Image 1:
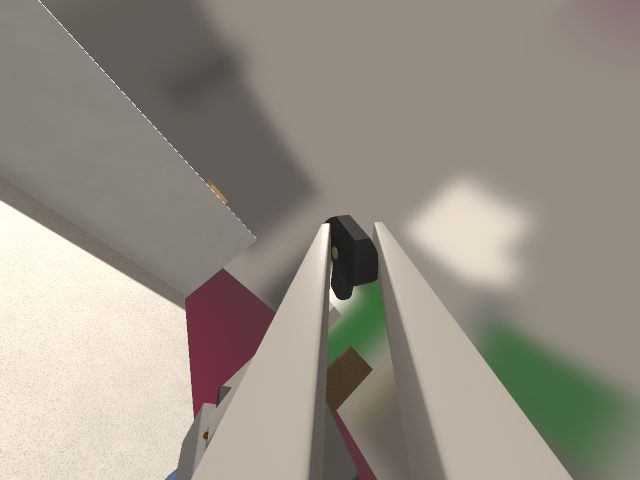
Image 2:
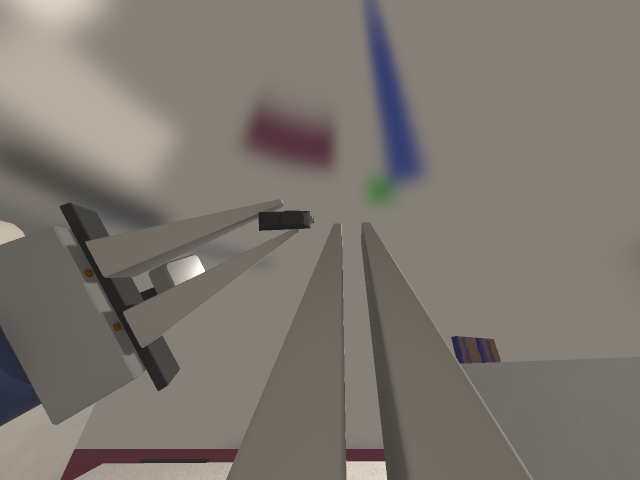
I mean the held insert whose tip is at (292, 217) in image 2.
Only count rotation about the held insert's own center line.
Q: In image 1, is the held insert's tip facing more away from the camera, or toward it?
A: Away
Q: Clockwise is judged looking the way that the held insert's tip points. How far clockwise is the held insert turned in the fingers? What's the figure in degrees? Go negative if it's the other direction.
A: -23.5
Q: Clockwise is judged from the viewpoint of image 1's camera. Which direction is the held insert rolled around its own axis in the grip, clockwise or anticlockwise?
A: Anticlockwise
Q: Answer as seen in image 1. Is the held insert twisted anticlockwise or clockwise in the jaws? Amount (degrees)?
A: 23.5° anticlockwise
